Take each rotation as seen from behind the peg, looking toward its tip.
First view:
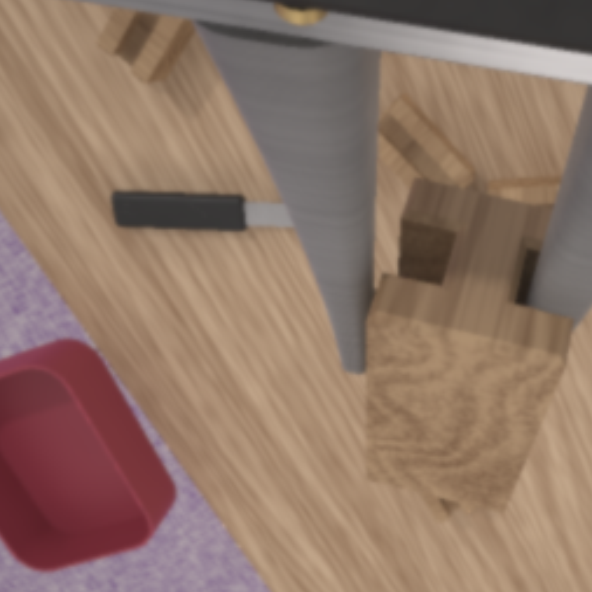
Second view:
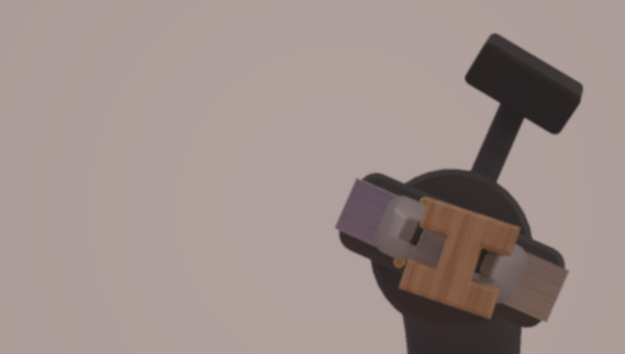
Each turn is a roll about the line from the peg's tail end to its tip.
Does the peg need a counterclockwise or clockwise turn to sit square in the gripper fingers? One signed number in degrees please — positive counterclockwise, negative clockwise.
+5.4
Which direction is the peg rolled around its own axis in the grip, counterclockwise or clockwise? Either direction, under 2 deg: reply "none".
clockwise
